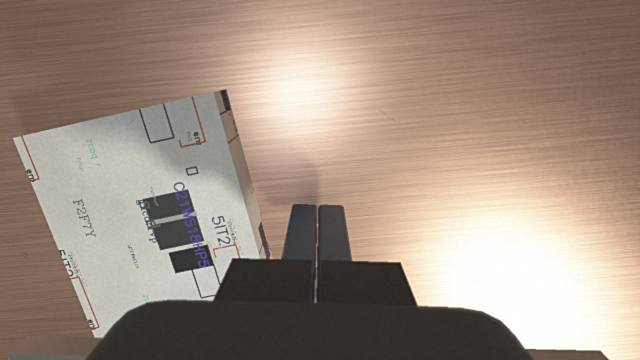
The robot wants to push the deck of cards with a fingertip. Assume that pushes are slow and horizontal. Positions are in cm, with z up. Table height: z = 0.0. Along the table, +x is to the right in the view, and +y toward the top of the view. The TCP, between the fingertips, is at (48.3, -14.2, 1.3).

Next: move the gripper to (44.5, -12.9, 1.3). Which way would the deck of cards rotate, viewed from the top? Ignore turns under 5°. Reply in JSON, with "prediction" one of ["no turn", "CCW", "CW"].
{"prediction": "CCW"}

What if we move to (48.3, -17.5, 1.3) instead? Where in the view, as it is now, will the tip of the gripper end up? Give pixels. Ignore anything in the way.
(317, 305)

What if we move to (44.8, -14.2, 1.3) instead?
(221, 223)
